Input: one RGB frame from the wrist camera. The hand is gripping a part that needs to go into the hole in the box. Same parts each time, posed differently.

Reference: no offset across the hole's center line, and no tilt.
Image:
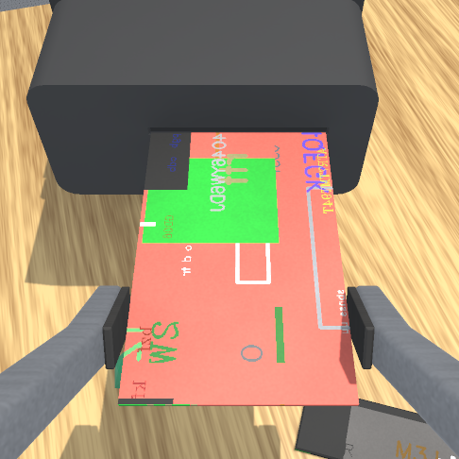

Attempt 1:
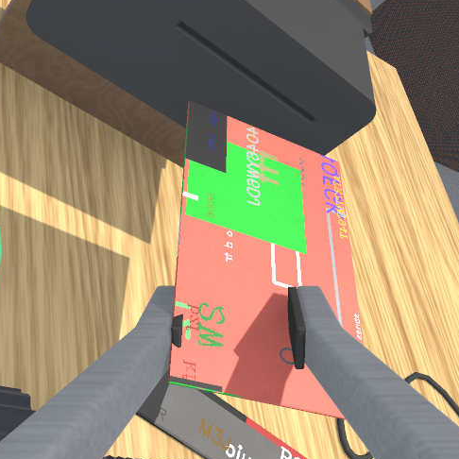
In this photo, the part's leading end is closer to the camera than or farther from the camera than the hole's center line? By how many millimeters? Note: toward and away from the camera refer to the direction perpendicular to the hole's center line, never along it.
11.7 mm farther
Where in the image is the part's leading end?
[267, 133]

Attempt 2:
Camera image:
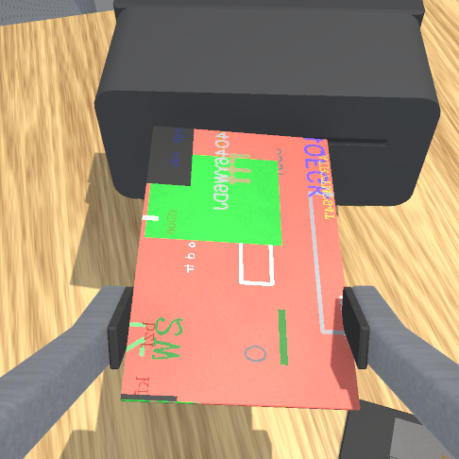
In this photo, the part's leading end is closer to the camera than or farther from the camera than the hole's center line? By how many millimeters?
4.2 mm closer
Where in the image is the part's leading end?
[241, 133]

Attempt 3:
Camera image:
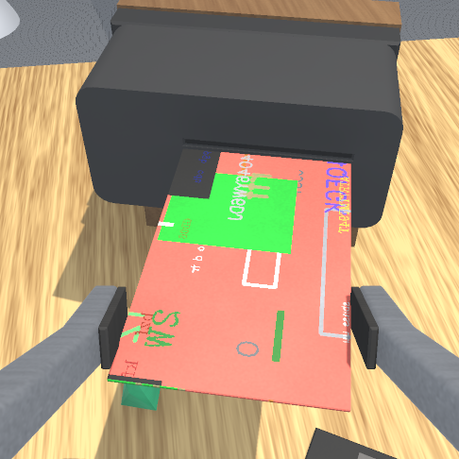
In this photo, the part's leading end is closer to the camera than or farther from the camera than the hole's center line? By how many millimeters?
0.2 mm closer
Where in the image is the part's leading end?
[266, 156]

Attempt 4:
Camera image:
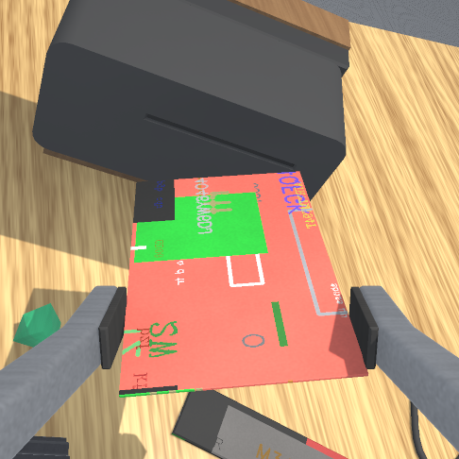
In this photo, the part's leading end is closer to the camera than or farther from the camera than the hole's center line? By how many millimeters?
0.0 mm
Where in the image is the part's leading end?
[218, 177]

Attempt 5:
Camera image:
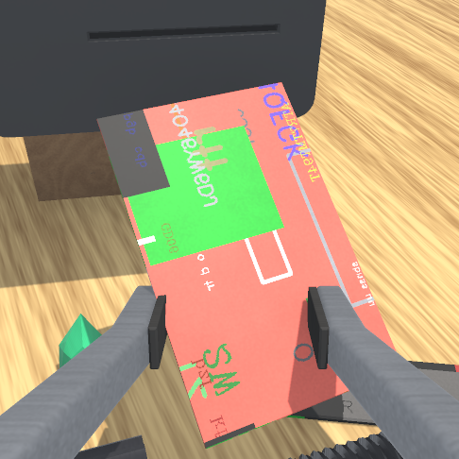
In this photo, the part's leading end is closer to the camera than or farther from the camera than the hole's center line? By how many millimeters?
10.1 mm farther
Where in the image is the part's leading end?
[193, 99]

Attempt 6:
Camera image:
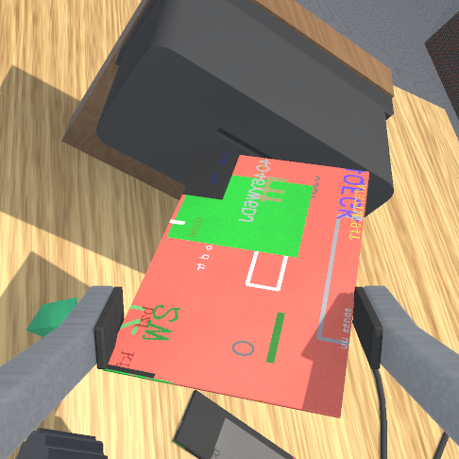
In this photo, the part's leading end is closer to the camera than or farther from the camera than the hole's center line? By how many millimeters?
18.1 mm closer
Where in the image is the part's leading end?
[284, 161]

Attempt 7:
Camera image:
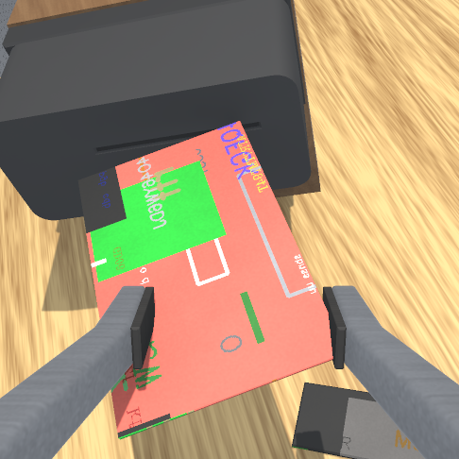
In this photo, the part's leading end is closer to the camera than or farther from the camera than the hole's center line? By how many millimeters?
0.9 mm closer
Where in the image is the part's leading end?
[159, 151]
